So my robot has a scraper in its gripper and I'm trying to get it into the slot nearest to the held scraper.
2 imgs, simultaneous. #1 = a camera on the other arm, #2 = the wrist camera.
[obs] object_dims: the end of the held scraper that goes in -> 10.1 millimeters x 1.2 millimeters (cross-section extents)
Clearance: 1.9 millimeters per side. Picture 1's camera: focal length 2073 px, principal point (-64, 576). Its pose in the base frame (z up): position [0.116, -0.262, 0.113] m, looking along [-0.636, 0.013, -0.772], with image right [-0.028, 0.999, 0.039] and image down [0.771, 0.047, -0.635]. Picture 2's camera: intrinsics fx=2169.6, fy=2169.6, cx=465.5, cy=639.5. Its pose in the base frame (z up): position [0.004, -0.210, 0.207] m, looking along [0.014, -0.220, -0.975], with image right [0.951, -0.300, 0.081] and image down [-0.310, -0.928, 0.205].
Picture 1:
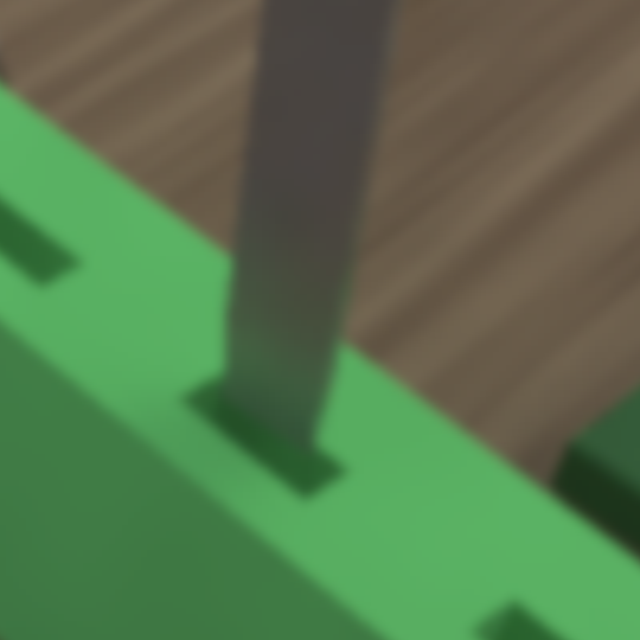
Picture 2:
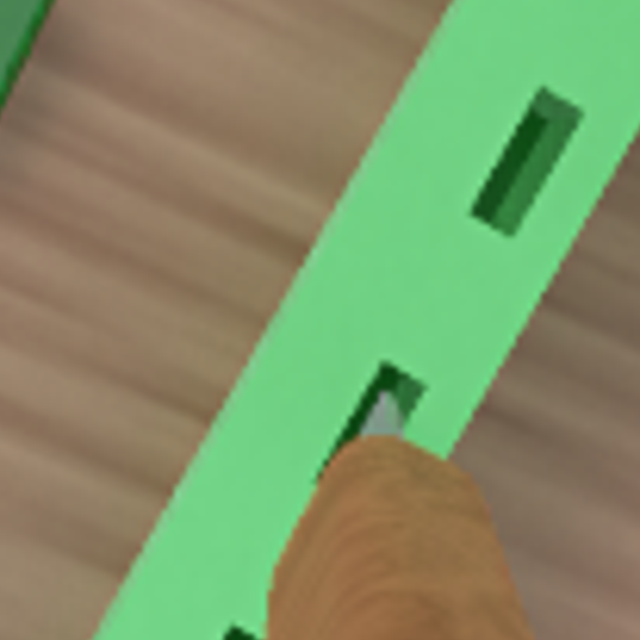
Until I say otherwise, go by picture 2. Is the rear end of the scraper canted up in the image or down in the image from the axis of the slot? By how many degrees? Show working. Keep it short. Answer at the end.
Tip at (364, 433)
50 mm back along its center line: (377, 548)
If it were straight, that would be at (387, 508)
The difference has a component of 39.8 px down in the image
At about 13.19 px/mm, that's 39.8 / 13.19 = 3.0 mm
Its rear end leans asin(3.0 / 50) = 3° that way, so its tip points up in the image
Final answer: down, 3 deg
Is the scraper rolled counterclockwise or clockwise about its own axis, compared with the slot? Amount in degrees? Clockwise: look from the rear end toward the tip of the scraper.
counterclockwise, 2 deg
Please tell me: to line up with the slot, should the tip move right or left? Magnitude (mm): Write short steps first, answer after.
Tip at (364, 433), slot at (369, 434)
Gap along the axis ≈ 0.7 mm
Pushed straight in, it lands at (364, 432)
Its miss has a component of 5.8 px left
Scale that way ≈ 10.24 px/mm
Offset = 5.8 / 10.24 = 0.6 mm
Final answer: right, 0.6 mm
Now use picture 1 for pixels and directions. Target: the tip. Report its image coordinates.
(267, 423)
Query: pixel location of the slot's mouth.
(262, 434)
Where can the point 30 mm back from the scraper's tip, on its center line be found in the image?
(315, 103)
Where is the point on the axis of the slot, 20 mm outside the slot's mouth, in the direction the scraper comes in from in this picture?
(308, 240)
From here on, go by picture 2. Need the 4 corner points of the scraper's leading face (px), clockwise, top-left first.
(383, 391), (389, 394), (345, 475), (340, 472)
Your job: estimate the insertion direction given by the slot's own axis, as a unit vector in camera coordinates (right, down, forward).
[-0.08, -0.20, 0.98]
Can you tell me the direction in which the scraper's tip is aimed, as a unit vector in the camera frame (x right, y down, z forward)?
[-0.06, -0.26, 0.96]
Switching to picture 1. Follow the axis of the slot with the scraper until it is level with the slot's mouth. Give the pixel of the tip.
(266, 429)
